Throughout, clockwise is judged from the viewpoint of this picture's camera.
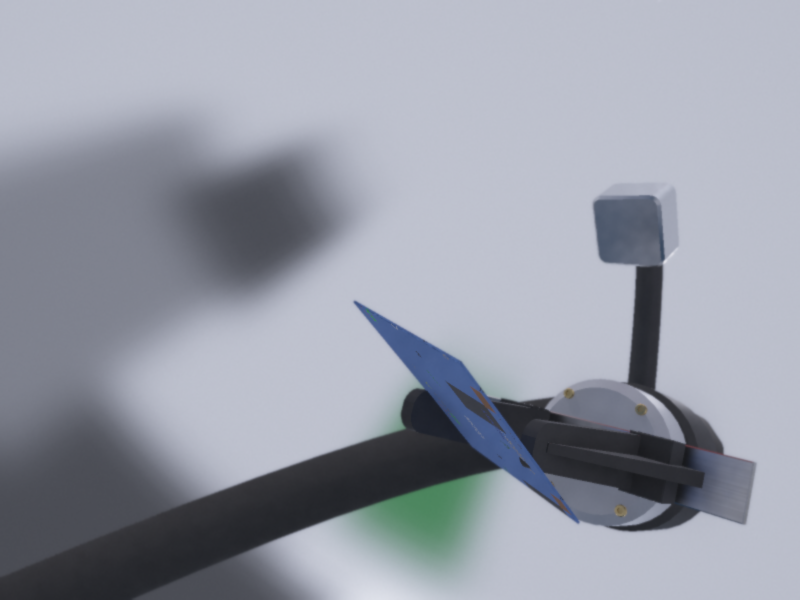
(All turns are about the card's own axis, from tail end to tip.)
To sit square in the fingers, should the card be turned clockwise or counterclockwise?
counterclockwise
